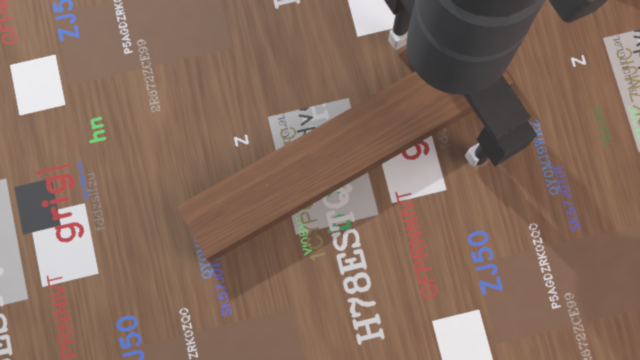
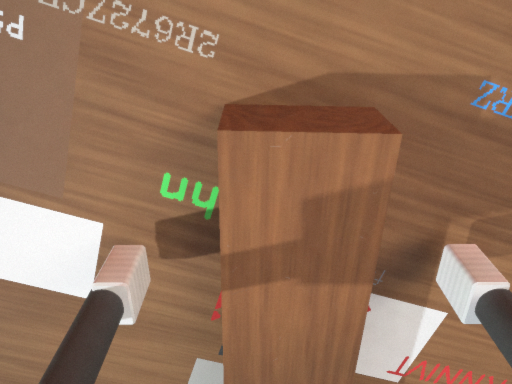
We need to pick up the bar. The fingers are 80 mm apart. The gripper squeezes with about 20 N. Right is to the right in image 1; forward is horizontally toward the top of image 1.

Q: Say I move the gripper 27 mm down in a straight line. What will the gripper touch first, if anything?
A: The table
